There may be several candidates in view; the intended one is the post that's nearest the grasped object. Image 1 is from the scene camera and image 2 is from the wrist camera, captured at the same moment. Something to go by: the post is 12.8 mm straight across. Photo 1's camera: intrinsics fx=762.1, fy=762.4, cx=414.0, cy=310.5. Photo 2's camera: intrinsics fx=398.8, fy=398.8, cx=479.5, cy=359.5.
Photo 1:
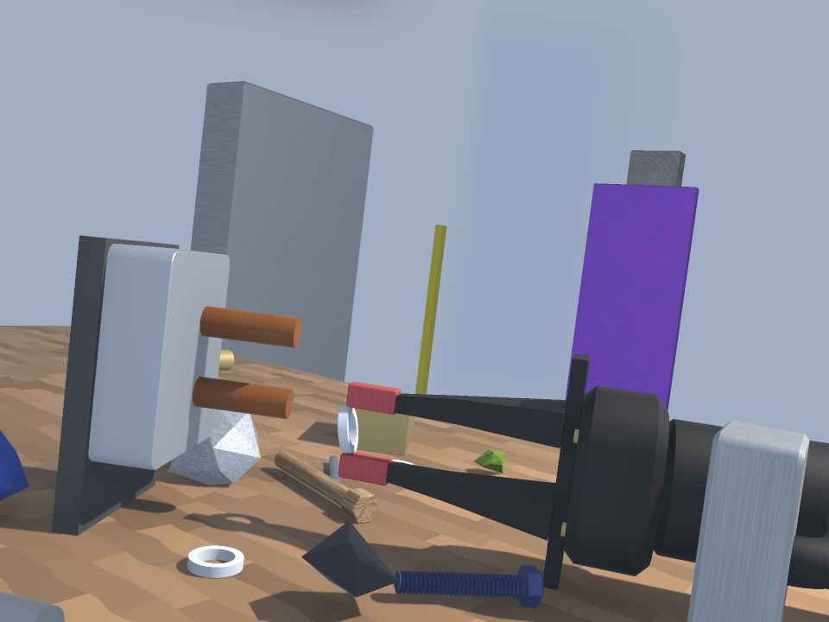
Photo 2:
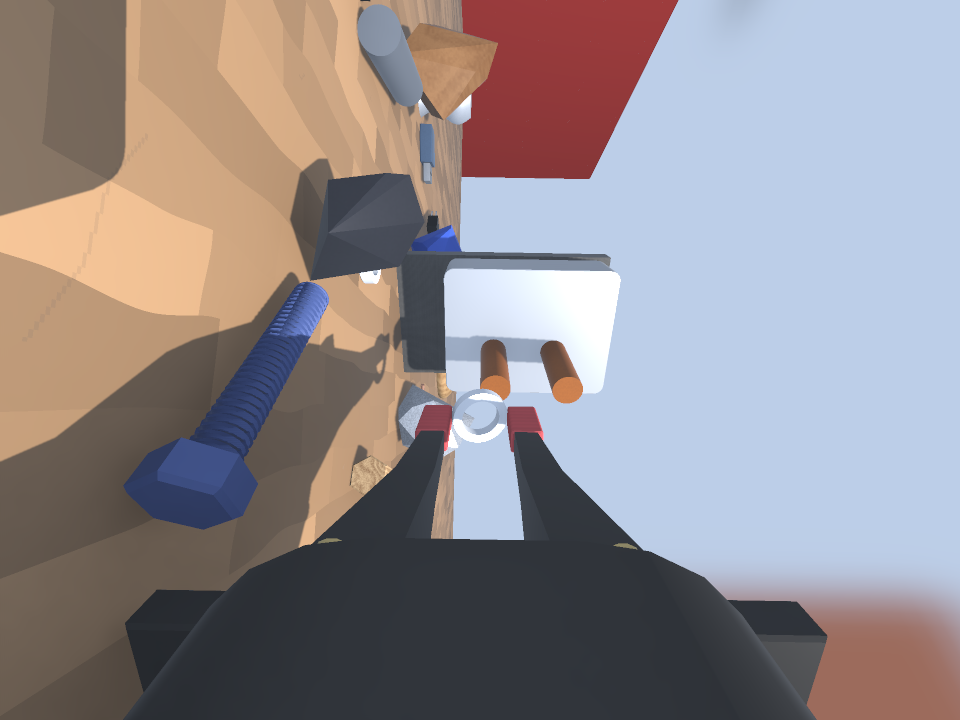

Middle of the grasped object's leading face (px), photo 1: (343, 429)
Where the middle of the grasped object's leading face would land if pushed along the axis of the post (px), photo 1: (285, 421)
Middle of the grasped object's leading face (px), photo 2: (478, 412)
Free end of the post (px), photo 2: (495, 389)
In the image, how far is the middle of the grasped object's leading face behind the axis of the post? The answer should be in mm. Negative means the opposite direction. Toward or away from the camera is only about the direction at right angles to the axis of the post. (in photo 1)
-2
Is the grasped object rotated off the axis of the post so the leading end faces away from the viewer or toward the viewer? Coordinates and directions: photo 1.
Away
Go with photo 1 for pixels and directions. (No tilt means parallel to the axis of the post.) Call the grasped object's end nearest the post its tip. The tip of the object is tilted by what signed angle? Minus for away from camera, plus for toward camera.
-6°
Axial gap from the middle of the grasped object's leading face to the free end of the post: 24 mm
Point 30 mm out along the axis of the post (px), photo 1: (360, 413)
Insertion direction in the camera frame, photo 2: [0.01, -0.42, 0.91]
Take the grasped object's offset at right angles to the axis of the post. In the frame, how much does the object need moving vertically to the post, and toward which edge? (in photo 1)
7 mm, toward the top edge
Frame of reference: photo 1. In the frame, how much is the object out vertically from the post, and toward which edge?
7 mm, toward the bottom edge
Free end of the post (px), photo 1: (289, 403)
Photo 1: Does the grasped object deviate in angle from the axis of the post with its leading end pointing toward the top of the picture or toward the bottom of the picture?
Down
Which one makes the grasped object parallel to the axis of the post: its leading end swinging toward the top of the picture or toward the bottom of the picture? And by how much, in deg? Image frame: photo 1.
Up, 11°
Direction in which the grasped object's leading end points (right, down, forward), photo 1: [-0.99, 0.09, 0.14]
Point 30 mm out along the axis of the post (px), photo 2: (497, 431)
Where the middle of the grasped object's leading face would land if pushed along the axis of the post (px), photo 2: (479, 380)
